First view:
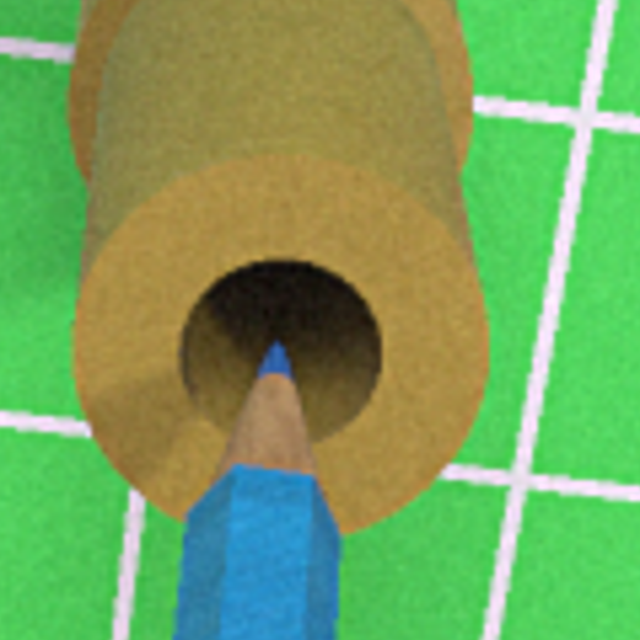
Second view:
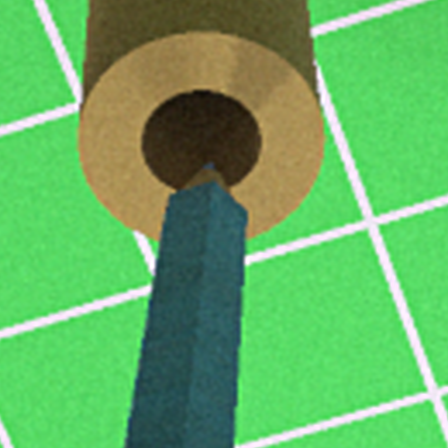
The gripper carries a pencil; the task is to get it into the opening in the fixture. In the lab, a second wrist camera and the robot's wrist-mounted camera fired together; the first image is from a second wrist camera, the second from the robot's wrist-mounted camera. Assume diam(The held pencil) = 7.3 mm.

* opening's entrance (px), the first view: [280, 355]
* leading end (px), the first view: [277, 351]
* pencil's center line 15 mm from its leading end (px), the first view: [263, 528]
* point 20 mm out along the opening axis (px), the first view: [287, 511]
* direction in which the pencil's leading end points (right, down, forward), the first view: [0.05, -0.65, 0.76]
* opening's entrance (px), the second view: [201, 143]
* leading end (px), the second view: [210, 167]
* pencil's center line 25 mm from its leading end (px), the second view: [198, 269]
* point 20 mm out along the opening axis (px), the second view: [204, 270]
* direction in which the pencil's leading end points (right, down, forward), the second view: [0.05, -0.26, 0.96]
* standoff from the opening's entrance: 2.5 mm
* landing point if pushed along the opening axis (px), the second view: [209, 152]
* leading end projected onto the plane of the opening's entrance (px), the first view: [276, 333]
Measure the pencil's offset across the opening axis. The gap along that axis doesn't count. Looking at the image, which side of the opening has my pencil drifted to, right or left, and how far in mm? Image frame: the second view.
Right, 0.7 mm
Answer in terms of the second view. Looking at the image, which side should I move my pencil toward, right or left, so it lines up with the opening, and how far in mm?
Left, 0.7 mm
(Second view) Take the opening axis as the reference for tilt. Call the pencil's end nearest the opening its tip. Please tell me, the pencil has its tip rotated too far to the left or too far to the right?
Too far to the right.
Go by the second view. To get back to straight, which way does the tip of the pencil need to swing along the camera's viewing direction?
Toward the camera
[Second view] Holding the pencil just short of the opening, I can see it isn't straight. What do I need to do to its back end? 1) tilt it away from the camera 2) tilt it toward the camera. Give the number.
1
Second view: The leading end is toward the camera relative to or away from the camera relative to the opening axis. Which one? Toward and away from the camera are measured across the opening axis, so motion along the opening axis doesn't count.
away
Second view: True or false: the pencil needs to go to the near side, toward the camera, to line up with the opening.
True
